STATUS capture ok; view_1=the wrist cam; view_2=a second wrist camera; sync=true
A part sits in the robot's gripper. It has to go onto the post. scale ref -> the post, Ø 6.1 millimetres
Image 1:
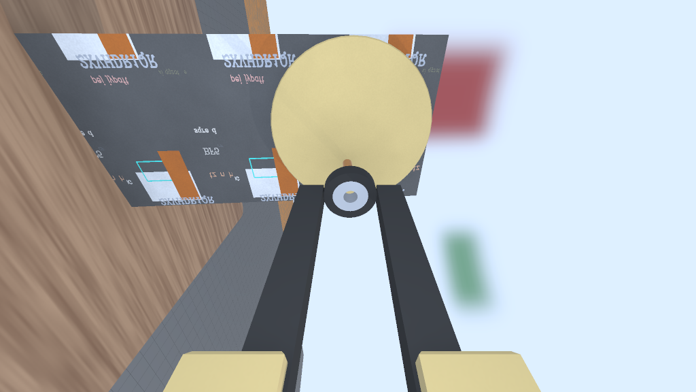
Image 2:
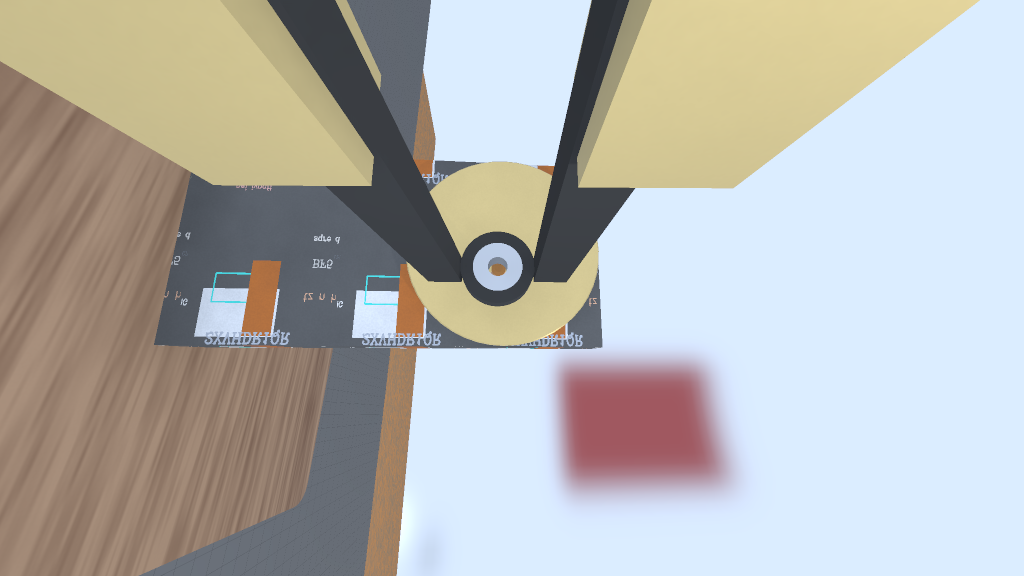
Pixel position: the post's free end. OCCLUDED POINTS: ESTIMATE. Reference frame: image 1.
(350, 183)
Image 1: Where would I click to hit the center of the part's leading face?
(349, 188)
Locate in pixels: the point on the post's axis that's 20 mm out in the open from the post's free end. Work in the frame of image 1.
(353, 204)
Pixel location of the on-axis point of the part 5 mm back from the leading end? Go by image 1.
(350, 192)
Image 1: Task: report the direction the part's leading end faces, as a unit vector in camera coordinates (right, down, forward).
[-0.05, -0.57, 0.82]
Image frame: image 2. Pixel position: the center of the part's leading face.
(497, 272)
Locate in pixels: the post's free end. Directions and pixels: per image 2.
(498, 268)
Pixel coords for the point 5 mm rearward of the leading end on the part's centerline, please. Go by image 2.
(497, 269)
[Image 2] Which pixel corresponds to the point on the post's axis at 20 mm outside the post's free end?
(500, 252)
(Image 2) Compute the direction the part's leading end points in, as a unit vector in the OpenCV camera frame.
[-0.05, 0.19, 0.98]
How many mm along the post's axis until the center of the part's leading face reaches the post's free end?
0.8 mm
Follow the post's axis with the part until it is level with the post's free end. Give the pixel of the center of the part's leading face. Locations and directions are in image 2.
(497, 273)
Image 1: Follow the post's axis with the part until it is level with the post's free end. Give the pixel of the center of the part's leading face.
(349, 187)
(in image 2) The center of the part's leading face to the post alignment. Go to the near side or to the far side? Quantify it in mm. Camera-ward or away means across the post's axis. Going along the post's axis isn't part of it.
2.2 mm to the far side
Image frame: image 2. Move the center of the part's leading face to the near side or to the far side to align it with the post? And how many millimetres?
2.2 mm to the far side
